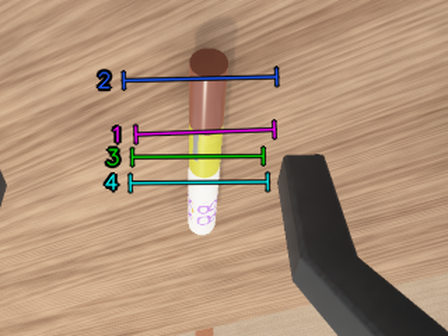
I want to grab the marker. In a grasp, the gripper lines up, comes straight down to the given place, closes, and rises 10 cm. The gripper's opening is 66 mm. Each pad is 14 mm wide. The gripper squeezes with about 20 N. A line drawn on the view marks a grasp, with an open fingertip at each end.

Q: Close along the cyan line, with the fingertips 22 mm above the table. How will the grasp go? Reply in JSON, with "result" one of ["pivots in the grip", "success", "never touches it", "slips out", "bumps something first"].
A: {"result": "never touches it"}
